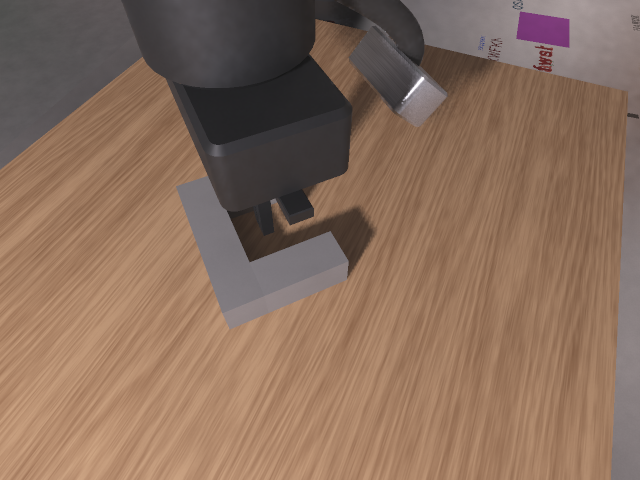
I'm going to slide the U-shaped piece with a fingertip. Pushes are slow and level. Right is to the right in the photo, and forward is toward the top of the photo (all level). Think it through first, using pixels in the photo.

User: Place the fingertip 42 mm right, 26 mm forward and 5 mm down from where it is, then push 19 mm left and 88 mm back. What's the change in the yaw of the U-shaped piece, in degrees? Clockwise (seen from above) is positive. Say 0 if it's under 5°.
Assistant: Center of mass: (248, 235)
Path: (331, 201) to (300, 321)
Looking along the push, its line passes 45 mm left of the center of mass.
Pushing on the left turns it clockwise.
Answer: 44
